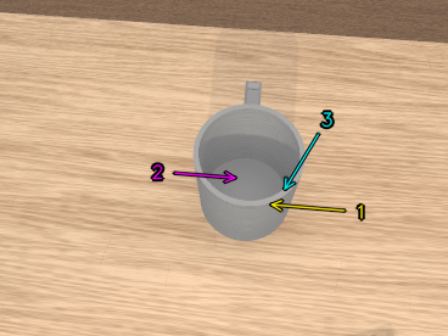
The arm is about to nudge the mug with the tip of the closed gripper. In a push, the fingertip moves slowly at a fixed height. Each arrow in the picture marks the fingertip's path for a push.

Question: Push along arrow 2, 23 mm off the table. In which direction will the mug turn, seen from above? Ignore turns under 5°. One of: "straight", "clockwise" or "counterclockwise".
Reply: straight
